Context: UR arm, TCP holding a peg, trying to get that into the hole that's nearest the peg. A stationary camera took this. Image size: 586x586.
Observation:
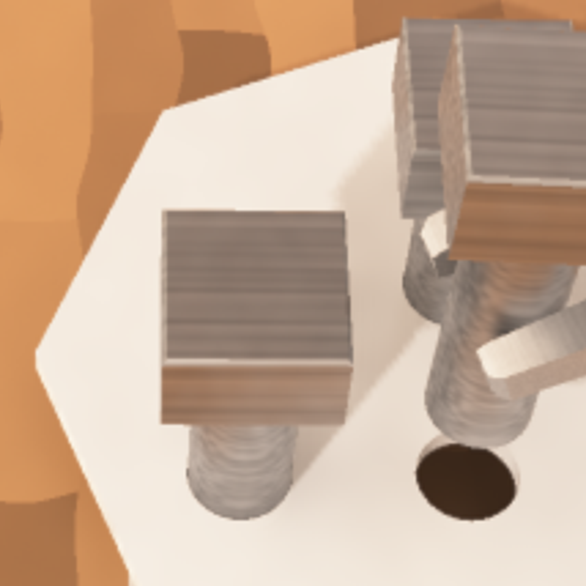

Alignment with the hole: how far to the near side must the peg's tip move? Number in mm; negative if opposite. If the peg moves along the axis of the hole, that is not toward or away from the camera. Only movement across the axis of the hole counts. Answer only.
-1.3

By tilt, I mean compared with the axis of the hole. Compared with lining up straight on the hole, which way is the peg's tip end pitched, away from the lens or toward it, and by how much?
Toward the lens, 3°

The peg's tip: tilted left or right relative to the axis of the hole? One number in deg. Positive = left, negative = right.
1

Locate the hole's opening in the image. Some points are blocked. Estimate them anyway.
x=467, y=474

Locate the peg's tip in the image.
x=476, y=410

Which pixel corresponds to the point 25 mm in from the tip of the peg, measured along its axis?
x=508, y=296

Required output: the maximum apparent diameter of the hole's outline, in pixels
105 px

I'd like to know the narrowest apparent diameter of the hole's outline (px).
90 px

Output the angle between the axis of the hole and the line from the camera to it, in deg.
31°

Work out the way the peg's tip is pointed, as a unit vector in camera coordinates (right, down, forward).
[-0.09, 0.59, 0.81]

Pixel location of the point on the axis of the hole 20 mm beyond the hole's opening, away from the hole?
x=487, y=397

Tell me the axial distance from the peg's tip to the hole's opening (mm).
18.2 mm

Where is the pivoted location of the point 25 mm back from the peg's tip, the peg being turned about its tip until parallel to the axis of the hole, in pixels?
x=502, y=302
